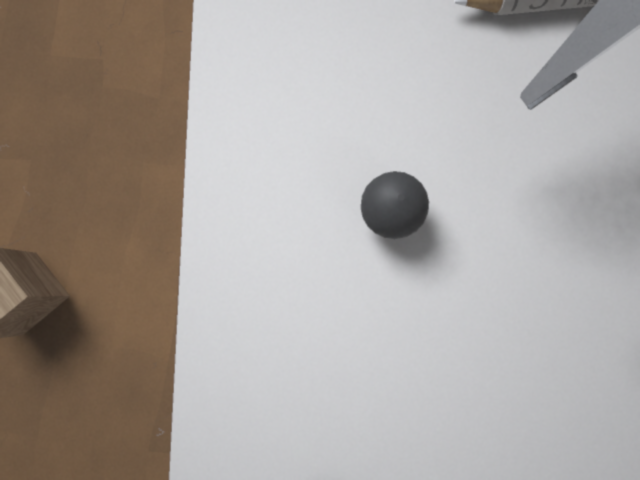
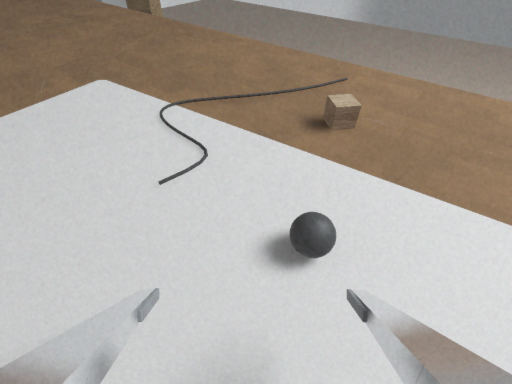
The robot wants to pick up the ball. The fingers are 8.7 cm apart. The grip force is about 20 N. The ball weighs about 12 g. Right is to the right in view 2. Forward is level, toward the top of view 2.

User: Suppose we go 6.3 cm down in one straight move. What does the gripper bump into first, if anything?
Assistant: The table
